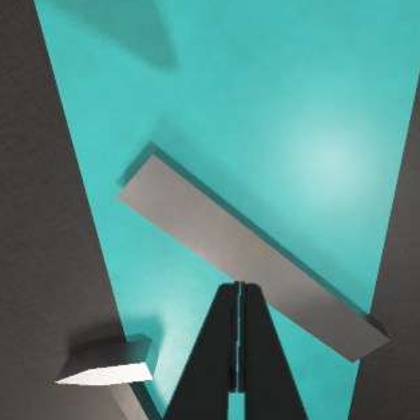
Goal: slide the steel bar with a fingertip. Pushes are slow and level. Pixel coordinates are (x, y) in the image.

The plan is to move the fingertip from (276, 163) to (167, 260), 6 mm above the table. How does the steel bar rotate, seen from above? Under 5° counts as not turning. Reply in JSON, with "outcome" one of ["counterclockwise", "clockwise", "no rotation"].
{"outcome": "counterclockwise"}
